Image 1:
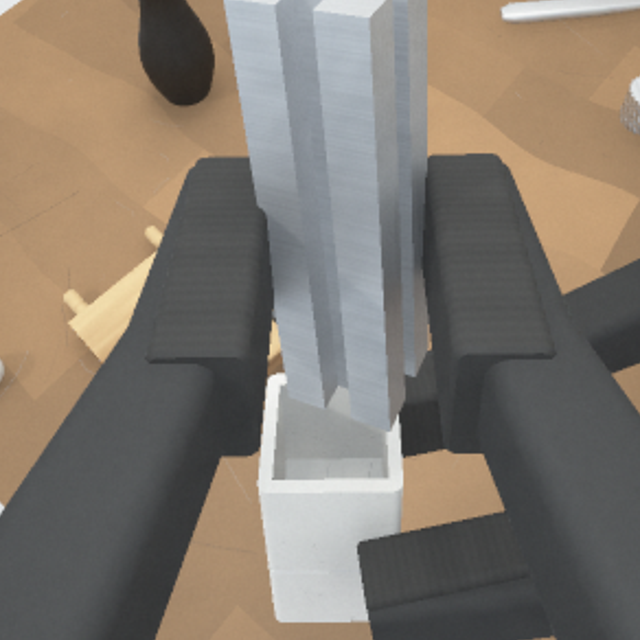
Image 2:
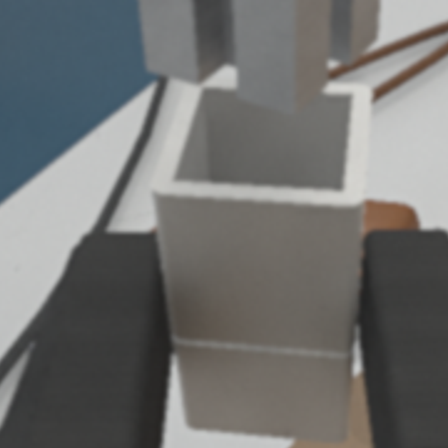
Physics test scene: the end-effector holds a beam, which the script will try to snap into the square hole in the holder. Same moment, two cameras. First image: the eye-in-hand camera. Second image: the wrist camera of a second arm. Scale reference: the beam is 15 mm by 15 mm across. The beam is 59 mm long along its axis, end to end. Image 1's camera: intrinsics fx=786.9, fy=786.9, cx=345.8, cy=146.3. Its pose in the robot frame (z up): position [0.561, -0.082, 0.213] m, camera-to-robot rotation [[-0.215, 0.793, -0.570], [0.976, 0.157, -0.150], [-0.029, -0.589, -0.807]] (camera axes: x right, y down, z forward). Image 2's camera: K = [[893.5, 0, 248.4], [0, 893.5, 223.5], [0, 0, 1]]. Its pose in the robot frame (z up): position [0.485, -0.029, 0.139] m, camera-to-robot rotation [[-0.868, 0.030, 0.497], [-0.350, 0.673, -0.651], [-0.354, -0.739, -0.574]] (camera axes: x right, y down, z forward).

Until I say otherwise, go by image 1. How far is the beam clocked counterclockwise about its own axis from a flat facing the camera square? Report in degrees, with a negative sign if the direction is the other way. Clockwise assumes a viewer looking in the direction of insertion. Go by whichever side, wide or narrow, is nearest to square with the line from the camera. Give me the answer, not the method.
-27
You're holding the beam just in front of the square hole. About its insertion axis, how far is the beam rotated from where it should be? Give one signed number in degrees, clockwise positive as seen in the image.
+25°
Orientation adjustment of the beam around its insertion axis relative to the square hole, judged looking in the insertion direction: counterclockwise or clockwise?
counterclockwise
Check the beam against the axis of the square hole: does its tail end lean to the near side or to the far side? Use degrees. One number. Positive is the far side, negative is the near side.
0
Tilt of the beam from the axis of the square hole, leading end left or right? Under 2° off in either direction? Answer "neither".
Right
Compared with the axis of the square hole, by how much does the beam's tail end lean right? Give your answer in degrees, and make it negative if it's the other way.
-3
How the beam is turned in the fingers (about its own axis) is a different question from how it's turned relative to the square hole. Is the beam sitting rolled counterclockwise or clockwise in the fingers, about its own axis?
Clockwise
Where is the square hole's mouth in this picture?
(331, 428)
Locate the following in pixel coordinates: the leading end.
(360, 372)
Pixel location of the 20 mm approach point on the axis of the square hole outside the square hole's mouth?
(327, 337)
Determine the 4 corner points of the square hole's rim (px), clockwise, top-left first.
(279, 384), (383, 382), (389, 478), (272, 480)
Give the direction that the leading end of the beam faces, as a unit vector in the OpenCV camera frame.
[0.06, 0.82, 0.57]
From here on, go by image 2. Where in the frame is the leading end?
(264, 54)
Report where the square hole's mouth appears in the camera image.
(267, 135)
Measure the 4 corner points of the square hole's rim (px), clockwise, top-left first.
(202, 86), (353, 93), (343, 191), (172, 181)
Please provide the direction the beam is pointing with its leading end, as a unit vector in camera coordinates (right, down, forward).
[0.03, 0.78, 0.63]
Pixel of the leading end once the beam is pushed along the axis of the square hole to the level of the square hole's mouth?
(267, 161)
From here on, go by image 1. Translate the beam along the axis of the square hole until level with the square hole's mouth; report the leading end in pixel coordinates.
(360, 425)
